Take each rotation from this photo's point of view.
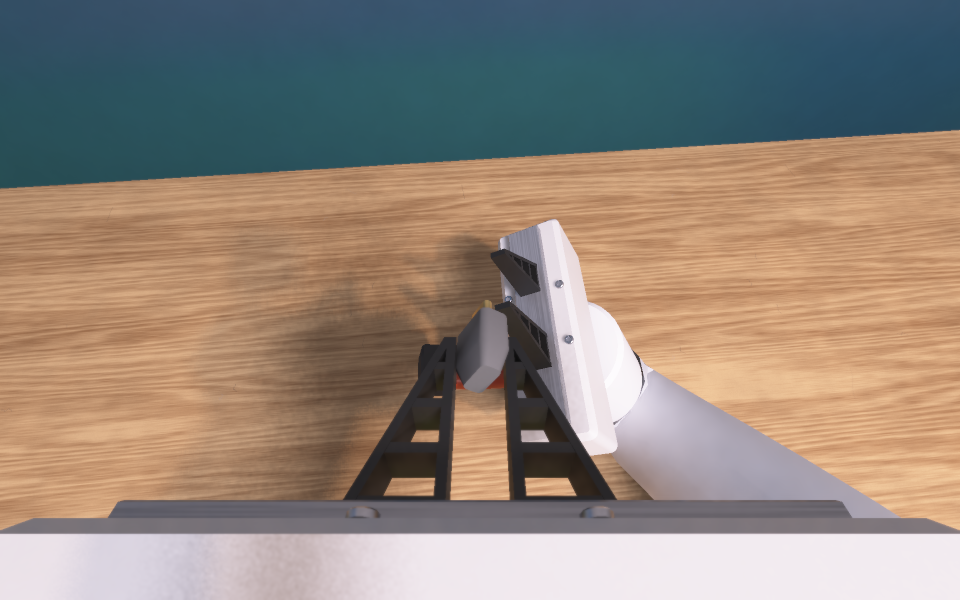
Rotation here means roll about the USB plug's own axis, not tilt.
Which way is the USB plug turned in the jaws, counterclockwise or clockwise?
clockwise
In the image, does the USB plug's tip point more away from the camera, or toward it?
away
